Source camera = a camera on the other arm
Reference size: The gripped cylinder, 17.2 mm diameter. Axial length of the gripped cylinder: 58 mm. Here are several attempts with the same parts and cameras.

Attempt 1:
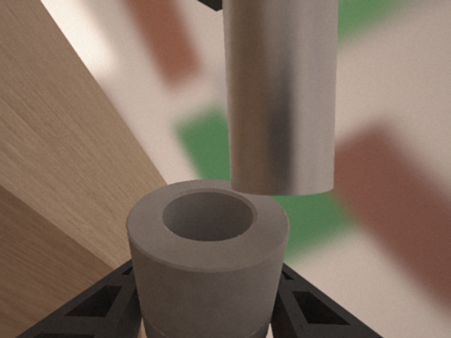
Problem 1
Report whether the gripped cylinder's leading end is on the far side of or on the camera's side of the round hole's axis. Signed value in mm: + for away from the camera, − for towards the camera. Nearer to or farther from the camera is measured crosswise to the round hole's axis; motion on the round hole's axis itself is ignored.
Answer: -4.4
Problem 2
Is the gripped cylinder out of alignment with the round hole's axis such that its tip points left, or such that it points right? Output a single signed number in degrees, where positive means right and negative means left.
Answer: 7
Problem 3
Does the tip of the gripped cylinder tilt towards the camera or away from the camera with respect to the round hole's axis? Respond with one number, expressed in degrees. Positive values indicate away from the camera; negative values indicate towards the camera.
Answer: -15
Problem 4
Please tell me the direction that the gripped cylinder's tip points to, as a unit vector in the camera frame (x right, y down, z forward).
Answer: [0.06, 0.99, 0.15]
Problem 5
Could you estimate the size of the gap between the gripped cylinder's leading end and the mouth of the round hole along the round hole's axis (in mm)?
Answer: 9.2

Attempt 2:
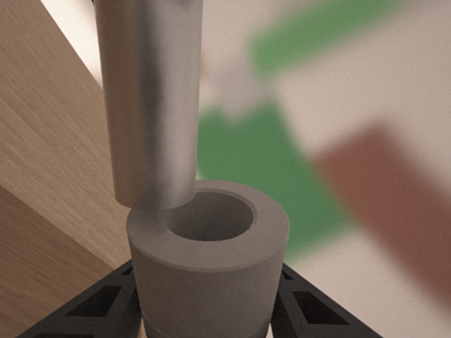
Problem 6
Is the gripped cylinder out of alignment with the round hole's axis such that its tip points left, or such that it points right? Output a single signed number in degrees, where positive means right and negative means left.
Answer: -3
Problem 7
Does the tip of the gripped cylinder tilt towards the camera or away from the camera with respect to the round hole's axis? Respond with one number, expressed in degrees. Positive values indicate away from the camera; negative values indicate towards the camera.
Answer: -3
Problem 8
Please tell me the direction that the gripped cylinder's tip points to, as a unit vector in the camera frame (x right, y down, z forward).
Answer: [-0.06, 0.93, 0.35]
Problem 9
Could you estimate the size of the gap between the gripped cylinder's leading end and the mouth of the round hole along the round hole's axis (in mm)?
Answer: 4.3

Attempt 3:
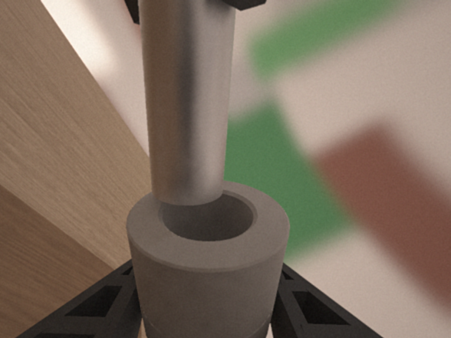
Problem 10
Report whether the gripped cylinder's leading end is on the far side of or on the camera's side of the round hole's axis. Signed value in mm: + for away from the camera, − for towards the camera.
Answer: 4.8
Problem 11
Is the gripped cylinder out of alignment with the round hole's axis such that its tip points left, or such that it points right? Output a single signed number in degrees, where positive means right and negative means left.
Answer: -2
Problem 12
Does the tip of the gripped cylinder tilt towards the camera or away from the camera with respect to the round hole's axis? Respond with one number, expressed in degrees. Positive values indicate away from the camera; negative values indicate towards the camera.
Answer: -2
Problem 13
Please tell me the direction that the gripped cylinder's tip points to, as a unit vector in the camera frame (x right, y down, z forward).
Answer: [-0.04, 0.92, 0.38]
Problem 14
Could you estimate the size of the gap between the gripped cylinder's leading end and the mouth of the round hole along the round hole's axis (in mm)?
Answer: 3.0

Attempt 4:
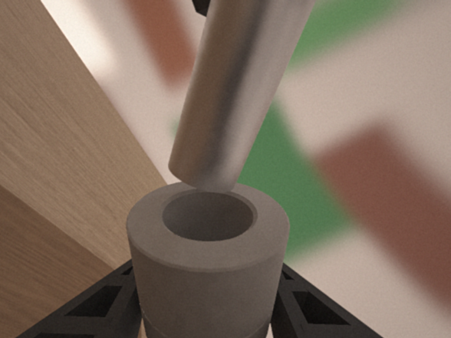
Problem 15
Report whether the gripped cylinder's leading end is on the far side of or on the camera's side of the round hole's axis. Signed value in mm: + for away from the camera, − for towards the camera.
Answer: 6.5
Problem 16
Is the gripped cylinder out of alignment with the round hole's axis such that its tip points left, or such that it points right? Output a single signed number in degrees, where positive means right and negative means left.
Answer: -18
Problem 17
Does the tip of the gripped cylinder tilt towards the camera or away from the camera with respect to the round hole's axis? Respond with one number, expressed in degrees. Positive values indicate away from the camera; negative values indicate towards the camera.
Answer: 2
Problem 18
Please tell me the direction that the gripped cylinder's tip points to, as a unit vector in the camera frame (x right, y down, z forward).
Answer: [-0.31, 0.85, 0.43]
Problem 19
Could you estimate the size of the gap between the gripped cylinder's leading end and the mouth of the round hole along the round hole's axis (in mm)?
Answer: 6.3

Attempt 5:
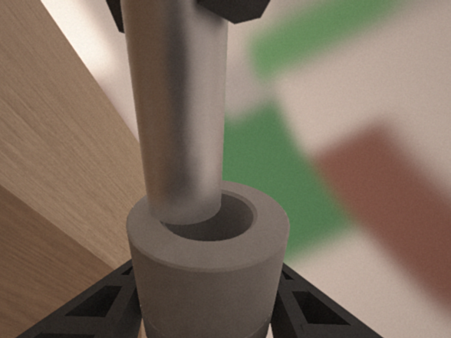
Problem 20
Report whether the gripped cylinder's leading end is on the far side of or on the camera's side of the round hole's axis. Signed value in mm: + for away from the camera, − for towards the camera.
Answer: 2.4
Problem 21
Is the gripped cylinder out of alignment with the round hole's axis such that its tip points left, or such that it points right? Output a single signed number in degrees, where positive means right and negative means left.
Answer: 0
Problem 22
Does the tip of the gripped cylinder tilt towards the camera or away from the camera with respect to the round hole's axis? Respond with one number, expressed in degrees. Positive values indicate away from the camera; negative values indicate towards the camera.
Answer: 1
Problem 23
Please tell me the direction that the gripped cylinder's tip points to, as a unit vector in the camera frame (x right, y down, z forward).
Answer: [0.00, 0.90, 0.43]
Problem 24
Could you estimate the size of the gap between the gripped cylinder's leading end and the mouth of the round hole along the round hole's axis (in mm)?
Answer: 0.3

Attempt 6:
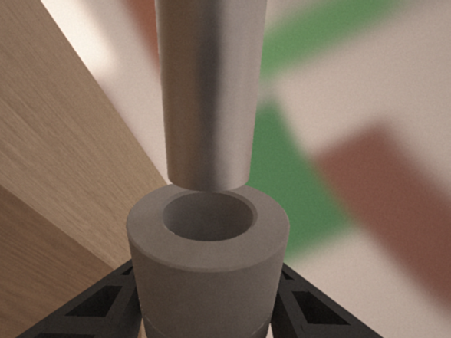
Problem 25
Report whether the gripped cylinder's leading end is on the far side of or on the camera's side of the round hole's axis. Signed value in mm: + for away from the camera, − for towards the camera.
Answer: 0.0
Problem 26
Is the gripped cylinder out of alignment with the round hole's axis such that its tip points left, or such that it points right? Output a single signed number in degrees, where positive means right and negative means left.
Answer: 0
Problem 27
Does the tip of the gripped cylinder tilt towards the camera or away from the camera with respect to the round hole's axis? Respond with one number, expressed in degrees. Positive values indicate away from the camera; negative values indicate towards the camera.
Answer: 0
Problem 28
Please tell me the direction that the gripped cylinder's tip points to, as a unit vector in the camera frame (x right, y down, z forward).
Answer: [-0.01, 0.91, 0.41]
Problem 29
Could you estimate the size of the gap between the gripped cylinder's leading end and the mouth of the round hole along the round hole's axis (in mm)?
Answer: 8.7

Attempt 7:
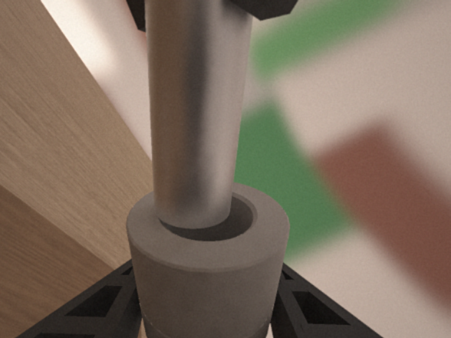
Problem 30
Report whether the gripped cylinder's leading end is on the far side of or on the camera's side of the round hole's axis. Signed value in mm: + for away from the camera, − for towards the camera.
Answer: 0.1
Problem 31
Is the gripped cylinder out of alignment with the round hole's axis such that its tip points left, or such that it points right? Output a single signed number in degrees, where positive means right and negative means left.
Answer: -3
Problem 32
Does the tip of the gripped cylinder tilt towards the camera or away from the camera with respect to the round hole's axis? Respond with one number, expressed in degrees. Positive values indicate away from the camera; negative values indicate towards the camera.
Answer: -1
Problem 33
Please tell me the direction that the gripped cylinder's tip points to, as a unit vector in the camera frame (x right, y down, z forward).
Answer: [-0.06, 0.92, 0.39]
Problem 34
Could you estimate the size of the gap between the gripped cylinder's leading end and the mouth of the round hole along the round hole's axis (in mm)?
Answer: 0.6

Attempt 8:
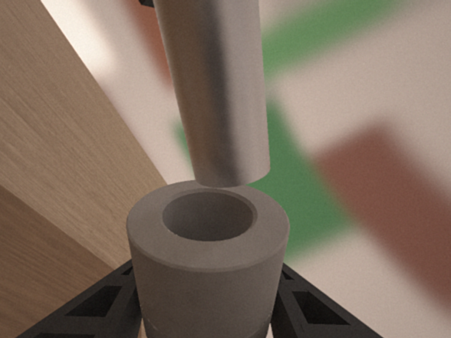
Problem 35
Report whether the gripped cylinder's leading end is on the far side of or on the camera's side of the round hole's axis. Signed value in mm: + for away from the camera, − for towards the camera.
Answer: 4.0
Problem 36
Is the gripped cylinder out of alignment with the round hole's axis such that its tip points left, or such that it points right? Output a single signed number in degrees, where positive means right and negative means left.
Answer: 11
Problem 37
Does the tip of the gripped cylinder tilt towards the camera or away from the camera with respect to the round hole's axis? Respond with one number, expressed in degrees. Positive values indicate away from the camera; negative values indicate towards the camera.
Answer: 1
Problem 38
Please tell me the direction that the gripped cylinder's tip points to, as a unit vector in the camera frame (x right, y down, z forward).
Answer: [0.19, 0.89, 0.41]
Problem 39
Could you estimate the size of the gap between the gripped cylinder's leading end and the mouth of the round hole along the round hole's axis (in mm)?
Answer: 8.2
